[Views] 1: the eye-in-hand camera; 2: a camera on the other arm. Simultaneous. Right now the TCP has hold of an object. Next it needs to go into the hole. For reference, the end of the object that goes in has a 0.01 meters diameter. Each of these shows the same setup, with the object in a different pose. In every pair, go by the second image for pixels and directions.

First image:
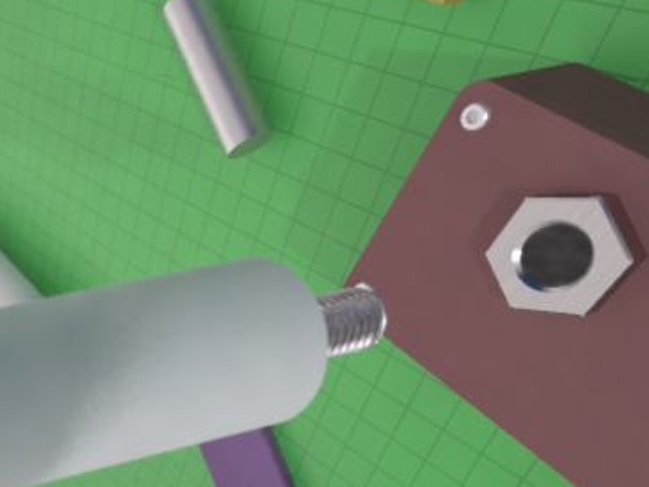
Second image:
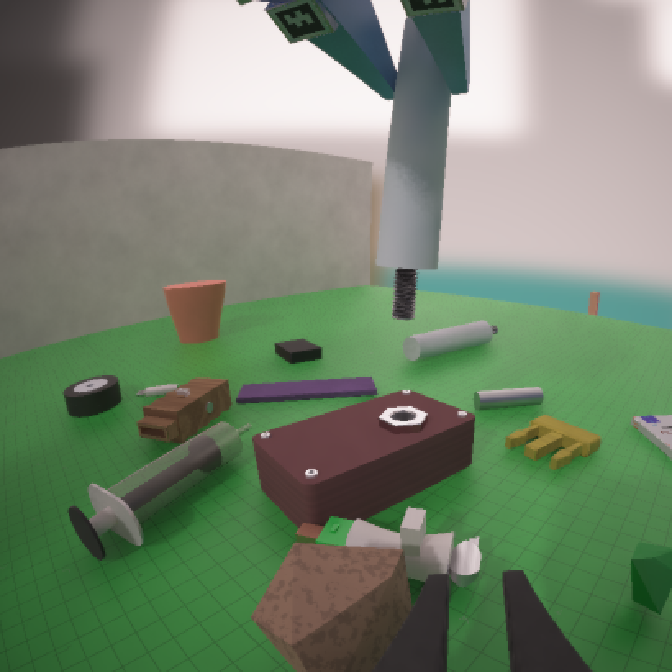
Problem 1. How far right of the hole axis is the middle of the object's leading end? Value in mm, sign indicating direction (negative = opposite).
-0.5

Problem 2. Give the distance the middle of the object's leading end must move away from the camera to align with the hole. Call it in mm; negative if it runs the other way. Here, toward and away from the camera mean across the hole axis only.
-1.9

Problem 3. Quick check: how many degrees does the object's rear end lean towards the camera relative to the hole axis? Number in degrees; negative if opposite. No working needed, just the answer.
1

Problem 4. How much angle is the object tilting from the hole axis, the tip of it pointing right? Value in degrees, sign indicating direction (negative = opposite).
-3
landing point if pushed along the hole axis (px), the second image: (402, 413)

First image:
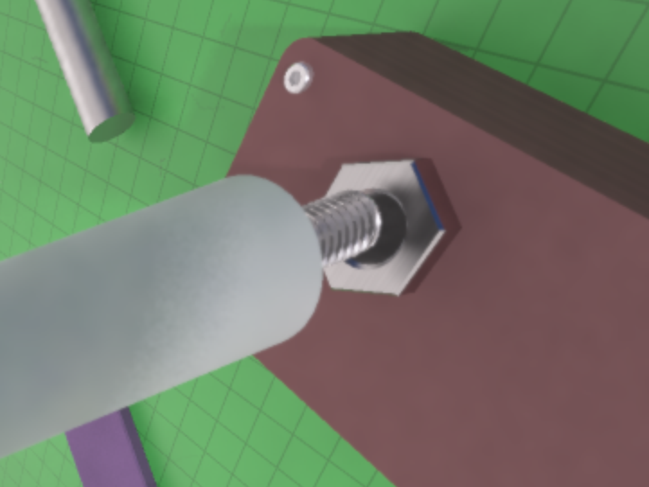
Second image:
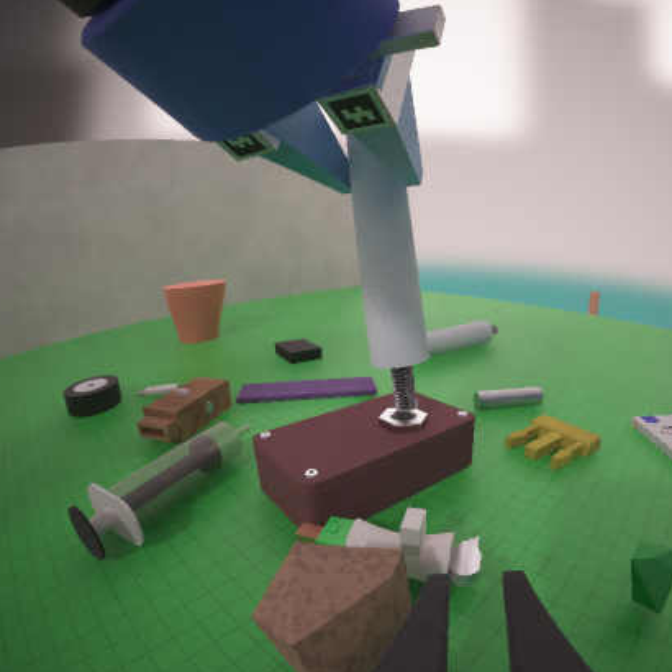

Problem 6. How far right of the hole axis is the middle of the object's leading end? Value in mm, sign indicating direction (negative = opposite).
1.5

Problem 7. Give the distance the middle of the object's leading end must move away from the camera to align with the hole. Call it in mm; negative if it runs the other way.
0.5

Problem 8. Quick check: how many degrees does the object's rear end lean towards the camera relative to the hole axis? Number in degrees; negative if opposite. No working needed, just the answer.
-3

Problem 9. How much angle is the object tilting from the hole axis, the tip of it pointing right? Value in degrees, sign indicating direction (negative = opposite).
8
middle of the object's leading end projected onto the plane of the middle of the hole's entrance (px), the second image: (406, 415)

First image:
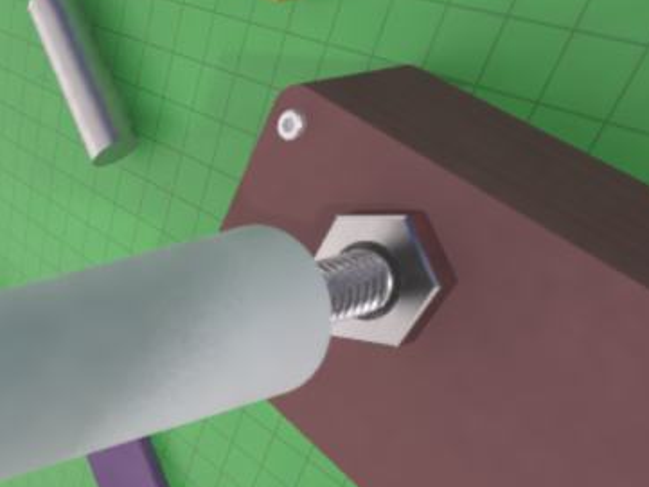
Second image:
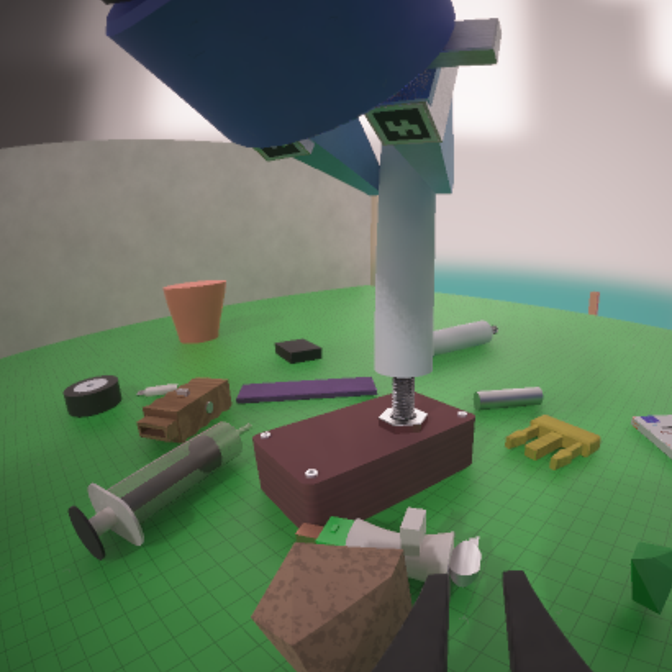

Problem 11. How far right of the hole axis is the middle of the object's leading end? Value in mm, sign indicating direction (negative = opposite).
0.0

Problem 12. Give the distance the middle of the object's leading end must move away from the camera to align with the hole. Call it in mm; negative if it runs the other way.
0.0

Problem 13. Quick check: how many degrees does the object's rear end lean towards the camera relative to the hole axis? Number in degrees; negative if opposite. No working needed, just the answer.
0

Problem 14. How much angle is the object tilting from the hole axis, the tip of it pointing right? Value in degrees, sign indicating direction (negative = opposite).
0
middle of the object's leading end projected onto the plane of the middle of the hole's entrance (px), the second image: (403, 415)
